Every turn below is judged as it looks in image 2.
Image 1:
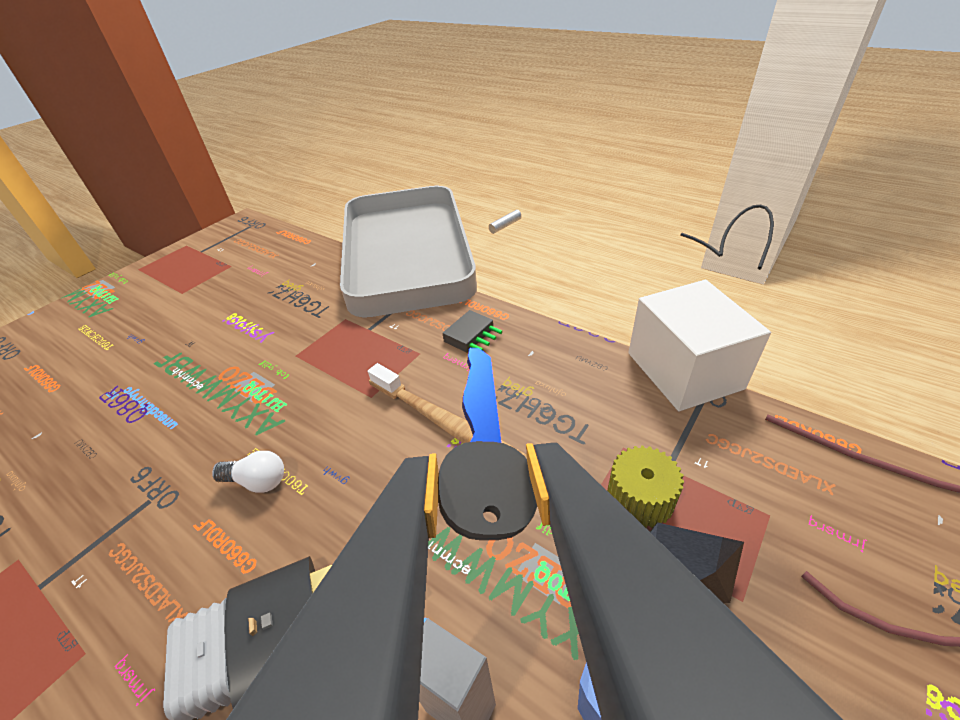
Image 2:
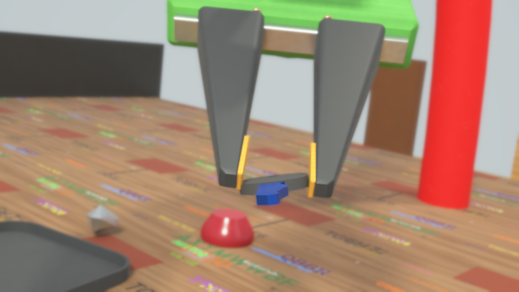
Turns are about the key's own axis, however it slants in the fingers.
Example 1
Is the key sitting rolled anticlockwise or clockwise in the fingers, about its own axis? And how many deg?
13° anticlockwise

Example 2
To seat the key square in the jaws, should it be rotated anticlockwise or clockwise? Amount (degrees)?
13° clockwise

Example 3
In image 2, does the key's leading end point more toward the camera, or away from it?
Toward
